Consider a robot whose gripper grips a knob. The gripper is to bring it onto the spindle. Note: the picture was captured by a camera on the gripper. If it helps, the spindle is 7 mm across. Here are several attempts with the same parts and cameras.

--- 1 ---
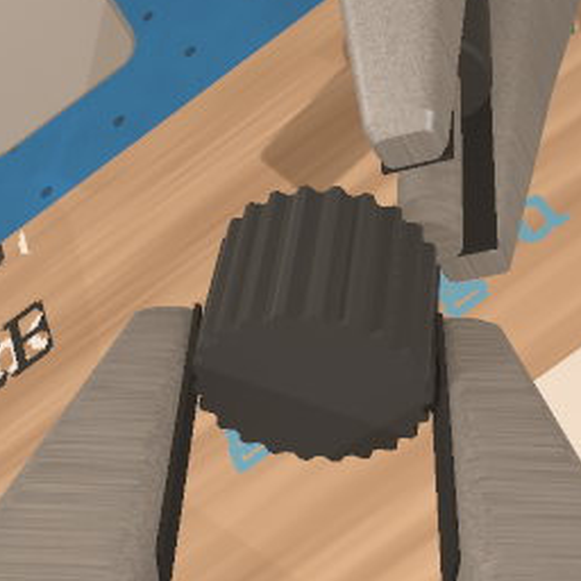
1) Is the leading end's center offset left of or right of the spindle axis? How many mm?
10.1 mm left
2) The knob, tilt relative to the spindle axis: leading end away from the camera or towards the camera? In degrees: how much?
4.5° away
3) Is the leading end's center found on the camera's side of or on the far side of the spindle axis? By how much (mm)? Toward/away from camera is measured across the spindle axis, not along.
2.9 mm to the far side
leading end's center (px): [330, 264]
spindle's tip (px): [428, 244]
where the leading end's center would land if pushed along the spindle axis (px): [330, 256]
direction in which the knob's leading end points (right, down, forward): [0.10, -0.67, 0.73]
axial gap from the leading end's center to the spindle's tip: 1.2 mm

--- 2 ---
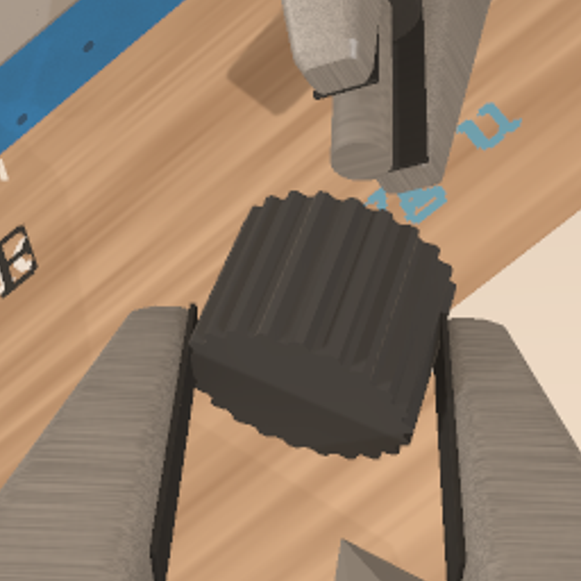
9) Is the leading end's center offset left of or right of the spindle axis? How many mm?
1.2 mm left
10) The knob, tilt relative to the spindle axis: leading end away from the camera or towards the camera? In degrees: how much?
0.4° away
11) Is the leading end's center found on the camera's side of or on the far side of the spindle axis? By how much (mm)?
0.4 mm to the camera's side
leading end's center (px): [347, 262]
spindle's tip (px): [361, 162]
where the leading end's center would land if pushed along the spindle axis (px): [350, 159]
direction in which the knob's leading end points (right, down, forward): [0.30, -0.75, 0.59]
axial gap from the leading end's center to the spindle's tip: 13.4 mm

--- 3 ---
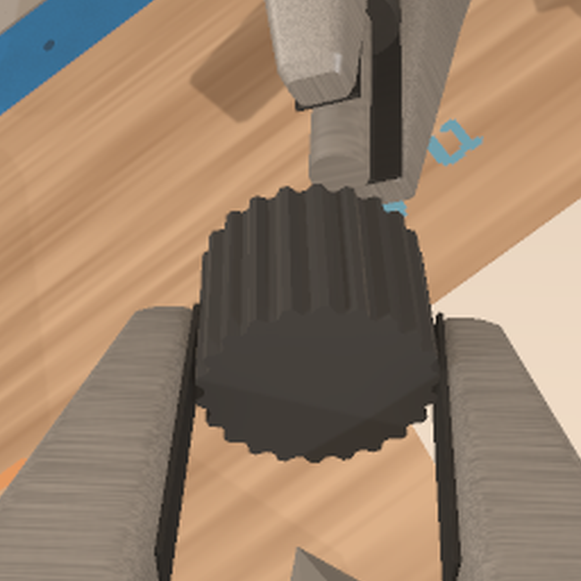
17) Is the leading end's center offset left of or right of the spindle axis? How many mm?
2.5 mm left
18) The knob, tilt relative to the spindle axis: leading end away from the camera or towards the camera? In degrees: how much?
11.9° away
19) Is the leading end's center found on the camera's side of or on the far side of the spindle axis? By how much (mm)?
0.8 mm to the camera's side
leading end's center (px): [312, 266]
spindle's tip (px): [338, 174]
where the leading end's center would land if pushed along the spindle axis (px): [317, 169]
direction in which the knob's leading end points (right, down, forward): [-0.07, -0.64, 0.77]
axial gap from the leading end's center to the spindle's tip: 12.9 mm

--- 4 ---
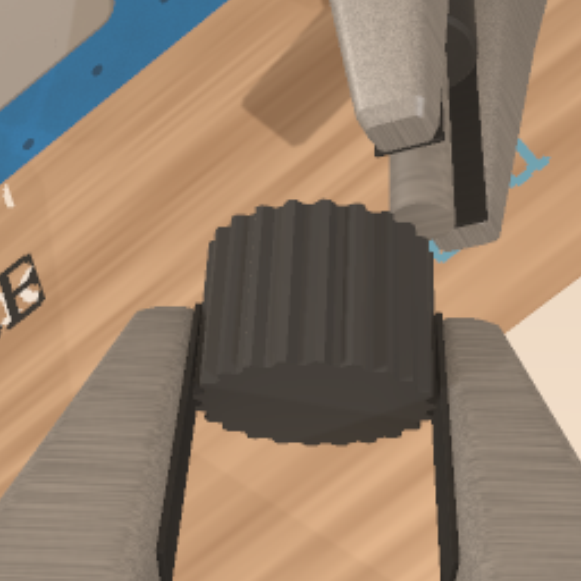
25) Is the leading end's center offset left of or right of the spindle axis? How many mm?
10.6 mm left
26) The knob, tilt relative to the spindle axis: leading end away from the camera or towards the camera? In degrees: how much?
5.6° towards
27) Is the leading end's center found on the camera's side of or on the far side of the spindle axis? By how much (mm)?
0.8 mm to the camera's side
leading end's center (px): [320, 256]
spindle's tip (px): [422, 222]
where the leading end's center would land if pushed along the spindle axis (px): [322, 217]
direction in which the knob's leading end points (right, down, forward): [0.02, -0.84, 0.54]
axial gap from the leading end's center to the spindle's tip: 4.9 mm
